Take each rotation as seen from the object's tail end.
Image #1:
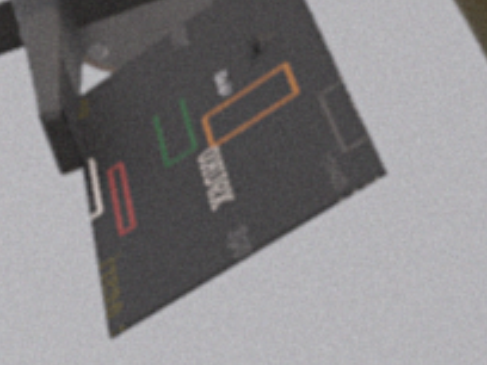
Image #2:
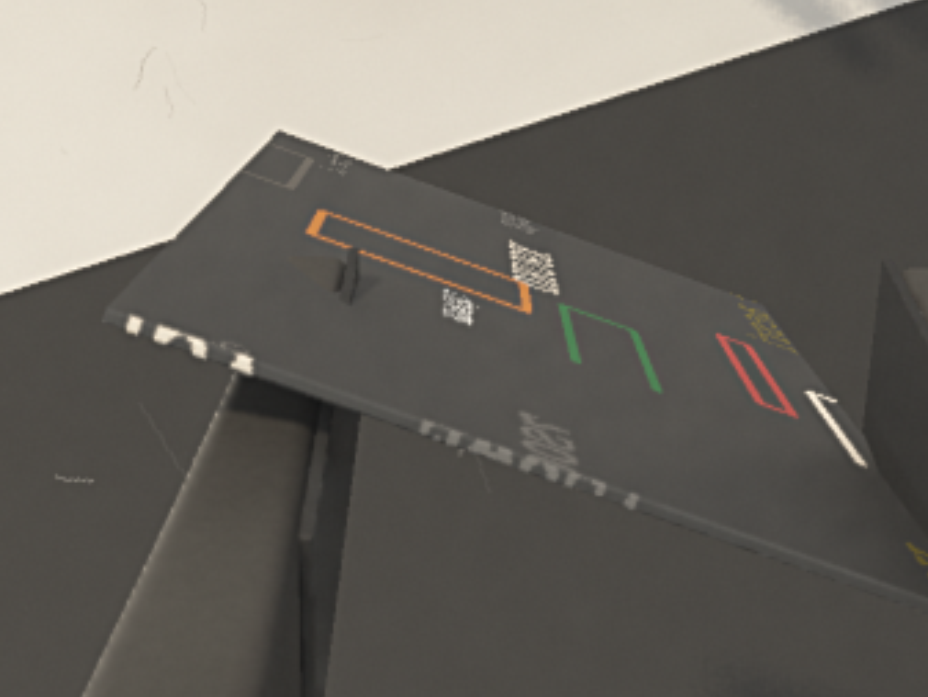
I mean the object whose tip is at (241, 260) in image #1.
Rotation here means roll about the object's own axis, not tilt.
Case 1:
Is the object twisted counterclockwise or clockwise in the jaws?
clockwise

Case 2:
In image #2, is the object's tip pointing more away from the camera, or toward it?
away

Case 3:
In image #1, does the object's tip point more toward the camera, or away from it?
toward
